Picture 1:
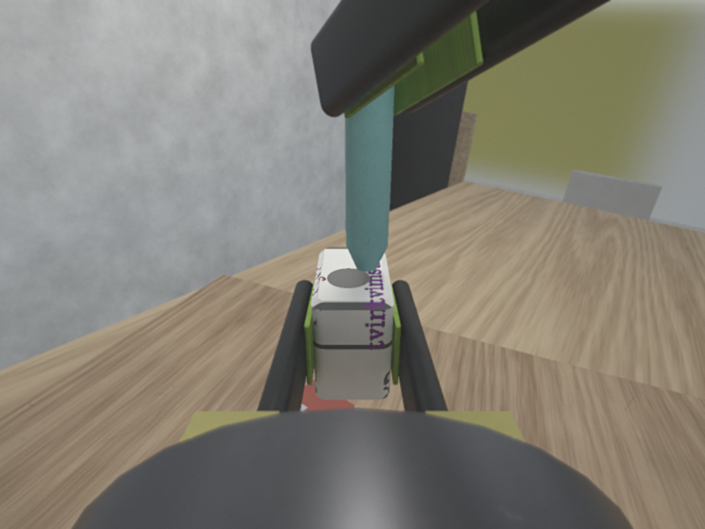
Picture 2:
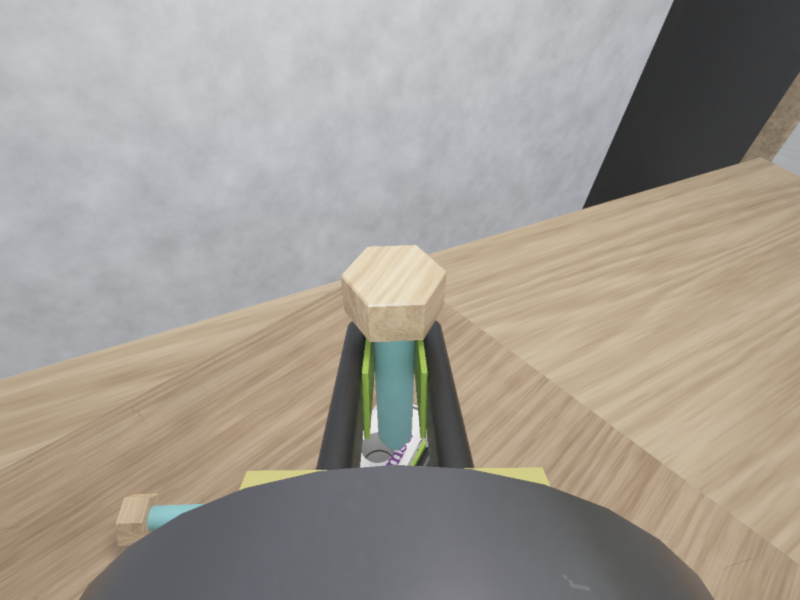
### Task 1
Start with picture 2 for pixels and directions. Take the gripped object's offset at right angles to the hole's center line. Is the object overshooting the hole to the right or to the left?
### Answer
right
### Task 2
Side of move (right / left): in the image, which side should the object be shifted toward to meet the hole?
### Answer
Left
